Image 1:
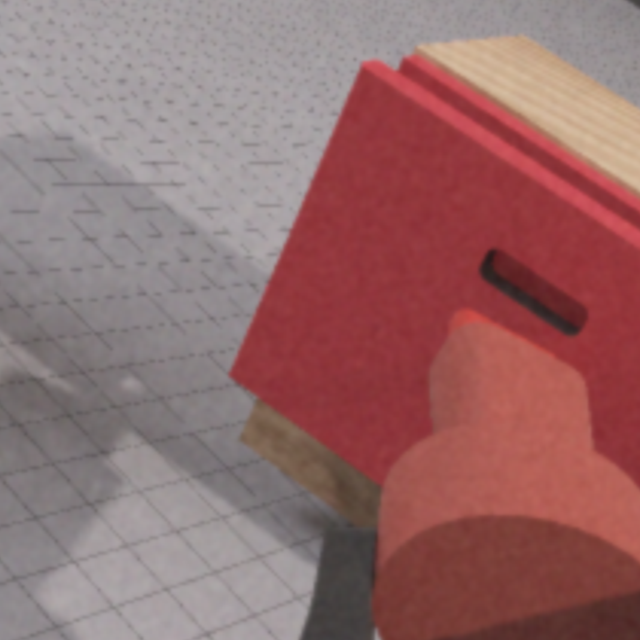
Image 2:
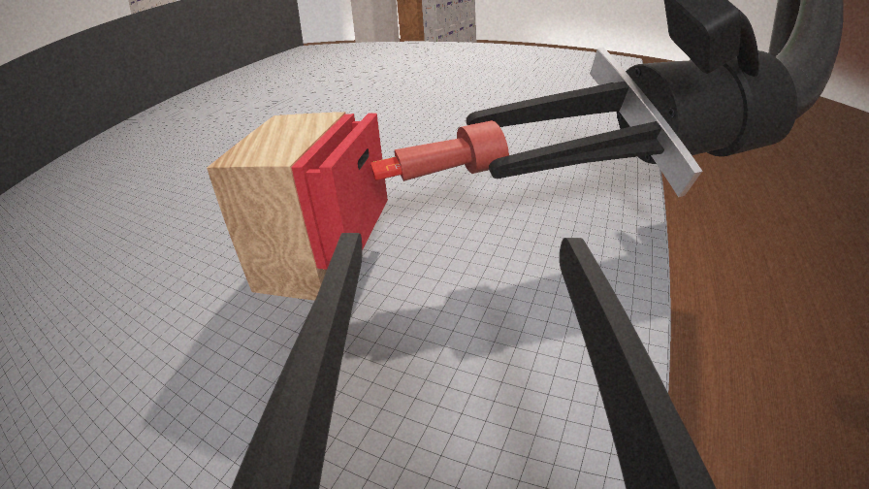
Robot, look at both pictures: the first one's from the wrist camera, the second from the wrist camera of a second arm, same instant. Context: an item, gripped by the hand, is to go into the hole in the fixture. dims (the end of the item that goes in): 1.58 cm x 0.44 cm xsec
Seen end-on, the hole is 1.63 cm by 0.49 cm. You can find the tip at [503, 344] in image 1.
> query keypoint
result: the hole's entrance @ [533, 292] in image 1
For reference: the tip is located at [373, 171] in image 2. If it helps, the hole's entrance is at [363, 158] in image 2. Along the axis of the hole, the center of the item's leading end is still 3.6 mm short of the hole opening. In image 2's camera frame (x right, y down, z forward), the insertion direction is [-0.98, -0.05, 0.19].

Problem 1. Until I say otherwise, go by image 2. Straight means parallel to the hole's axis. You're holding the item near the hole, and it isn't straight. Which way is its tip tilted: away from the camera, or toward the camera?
toward
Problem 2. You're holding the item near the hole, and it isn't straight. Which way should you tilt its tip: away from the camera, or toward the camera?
away
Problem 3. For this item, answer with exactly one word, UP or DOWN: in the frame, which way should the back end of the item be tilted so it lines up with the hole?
DOWN
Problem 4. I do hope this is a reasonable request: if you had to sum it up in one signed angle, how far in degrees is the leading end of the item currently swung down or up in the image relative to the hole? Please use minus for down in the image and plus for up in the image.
-14°
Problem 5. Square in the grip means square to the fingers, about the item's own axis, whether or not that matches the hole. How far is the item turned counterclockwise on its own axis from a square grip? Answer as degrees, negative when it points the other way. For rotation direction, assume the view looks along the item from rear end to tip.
-28
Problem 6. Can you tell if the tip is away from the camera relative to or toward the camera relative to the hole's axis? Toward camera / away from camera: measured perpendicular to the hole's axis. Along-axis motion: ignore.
away
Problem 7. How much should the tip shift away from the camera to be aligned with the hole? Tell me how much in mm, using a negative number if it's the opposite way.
-3.7
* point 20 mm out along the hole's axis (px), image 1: [475, 328]
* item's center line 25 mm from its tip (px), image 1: [512, 432]
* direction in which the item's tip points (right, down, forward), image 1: [0.01, -0.53, 0.85]
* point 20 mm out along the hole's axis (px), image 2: [404, 159]
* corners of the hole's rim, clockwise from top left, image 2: [368, 147], [369, 156], [358, 171], [357, 161]
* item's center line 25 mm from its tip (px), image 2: [423, 159]
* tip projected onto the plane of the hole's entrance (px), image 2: [365, 171]
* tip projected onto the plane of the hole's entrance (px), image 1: [513, 338]
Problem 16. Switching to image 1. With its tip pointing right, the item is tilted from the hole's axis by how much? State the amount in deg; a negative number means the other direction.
-24
